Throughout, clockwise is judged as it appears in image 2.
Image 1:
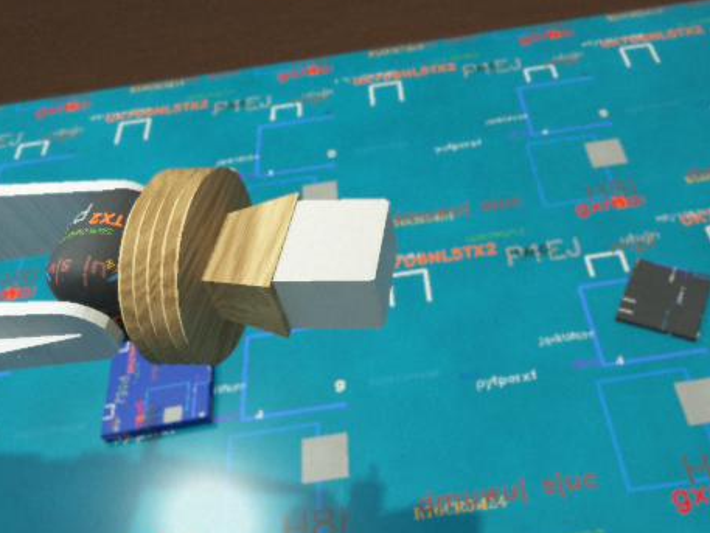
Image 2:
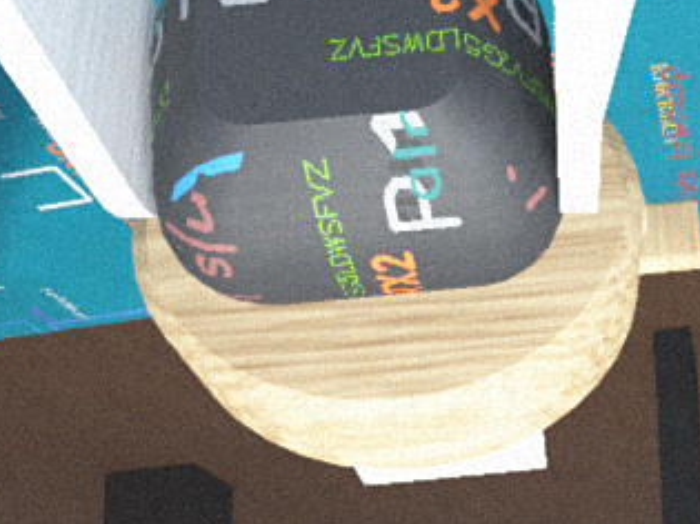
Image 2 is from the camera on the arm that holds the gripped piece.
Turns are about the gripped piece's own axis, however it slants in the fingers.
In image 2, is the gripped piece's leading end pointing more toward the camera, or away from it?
away

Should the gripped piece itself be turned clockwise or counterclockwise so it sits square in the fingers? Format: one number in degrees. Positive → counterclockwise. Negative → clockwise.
-5

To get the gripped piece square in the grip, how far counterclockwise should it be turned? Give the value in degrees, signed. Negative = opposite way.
-5
